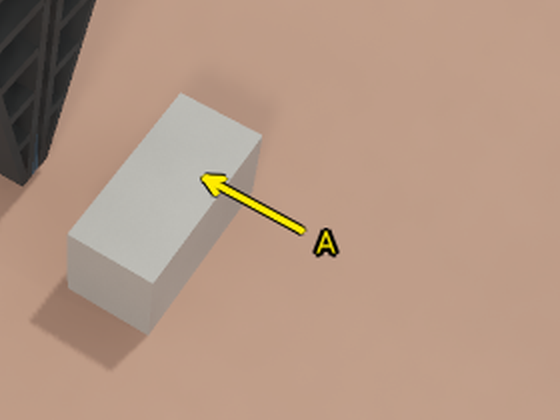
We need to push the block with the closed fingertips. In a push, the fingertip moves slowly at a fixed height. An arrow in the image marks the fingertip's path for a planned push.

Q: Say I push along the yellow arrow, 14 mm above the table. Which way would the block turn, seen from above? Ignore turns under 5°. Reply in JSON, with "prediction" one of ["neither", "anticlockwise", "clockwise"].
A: {"prediction": "anticlockwise"}
